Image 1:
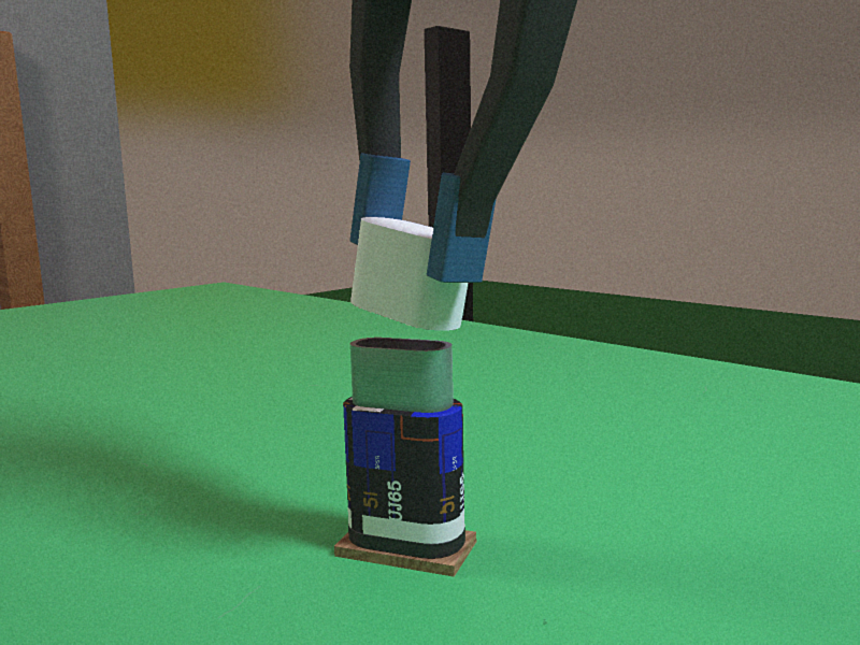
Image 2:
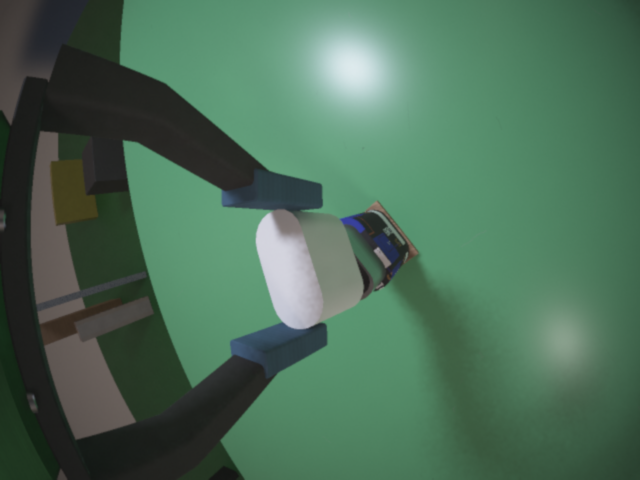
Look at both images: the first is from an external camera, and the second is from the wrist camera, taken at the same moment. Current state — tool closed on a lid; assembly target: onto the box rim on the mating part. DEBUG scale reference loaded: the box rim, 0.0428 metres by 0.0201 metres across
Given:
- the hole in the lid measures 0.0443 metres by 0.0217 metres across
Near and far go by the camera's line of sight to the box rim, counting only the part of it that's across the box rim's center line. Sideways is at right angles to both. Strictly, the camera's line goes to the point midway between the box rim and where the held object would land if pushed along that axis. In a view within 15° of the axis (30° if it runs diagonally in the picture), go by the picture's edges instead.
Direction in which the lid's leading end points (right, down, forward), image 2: [0.56, -0.03, 0.83]

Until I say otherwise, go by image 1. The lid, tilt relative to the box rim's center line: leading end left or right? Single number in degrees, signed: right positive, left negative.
-9.8

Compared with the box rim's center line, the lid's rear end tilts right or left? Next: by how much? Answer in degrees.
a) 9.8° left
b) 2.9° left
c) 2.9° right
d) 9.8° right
d
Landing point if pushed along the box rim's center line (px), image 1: [405, 346]

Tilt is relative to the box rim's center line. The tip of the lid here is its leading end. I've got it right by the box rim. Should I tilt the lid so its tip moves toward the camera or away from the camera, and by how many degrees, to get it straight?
Tip toward the camera, 4.3°

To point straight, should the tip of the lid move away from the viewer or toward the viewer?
toward
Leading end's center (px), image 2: [332, 261]
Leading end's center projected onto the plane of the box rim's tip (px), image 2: [342, 255]
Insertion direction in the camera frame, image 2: [0.46, -0.18, 0.87]

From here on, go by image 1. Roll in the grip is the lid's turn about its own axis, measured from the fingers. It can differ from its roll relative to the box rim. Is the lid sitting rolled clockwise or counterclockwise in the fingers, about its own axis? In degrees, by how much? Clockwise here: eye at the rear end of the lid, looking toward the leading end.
19.0° counterclockwise
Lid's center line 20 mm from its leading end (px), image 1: [411, 264]
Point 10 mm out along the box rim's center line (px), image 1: [399, 319]

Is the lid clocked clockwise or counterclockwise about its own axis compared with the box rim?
Clockwise
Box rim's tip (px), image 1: [400, 343]
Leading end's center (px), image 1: [404, 313]
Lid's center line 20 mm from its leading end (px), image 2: [307, 265]
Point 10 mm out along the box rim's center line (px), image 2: [334, 270]
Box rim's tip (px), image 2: [342, 265]

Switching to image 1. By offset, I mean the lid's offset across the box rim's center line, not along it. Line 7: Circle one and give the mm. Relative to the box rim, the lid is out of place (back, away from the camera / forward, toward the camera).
Forward, toward the camera, 5.3 mm
